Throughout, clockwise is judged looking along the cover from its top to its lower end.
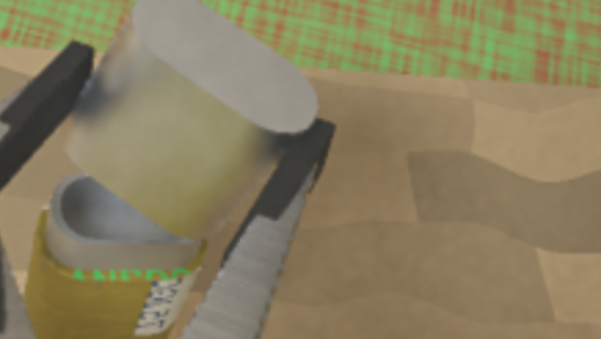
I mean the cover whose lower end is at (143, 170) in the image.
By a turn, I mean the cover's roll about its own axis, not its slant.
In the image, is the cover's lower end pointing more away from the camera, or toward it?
away

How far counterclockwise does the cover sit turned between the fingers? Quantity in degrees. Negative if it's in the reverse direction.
0
